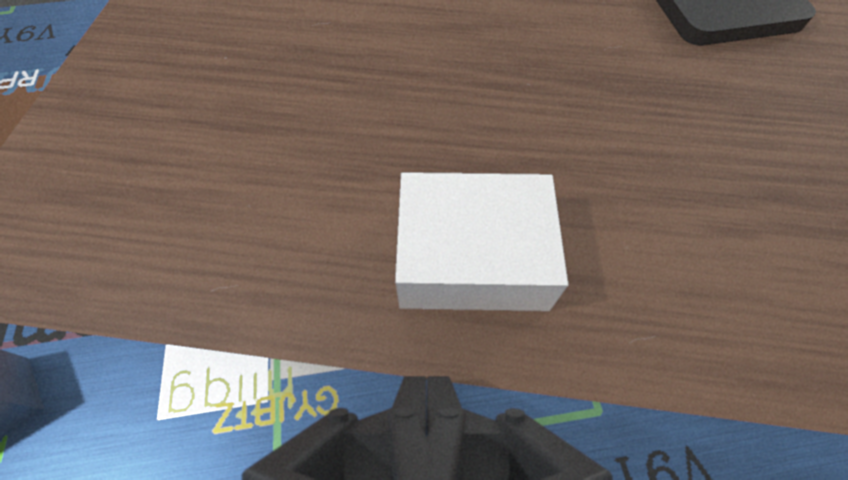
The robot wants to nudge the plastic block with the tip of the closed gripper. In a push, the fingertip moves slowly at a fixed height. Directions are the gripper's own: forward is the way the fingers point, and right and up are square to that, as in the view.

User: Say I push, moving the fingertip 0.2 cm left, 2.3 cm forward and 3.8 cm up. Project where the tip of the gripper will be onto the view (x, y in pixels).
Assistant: [422, 269]

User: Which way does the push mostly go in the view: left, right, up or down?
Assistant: up

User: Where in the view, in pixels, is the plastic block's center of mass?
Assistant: [475, 241]

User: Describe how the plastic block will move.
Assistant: It slides, and turns clockwise by about 20° (seen from above).
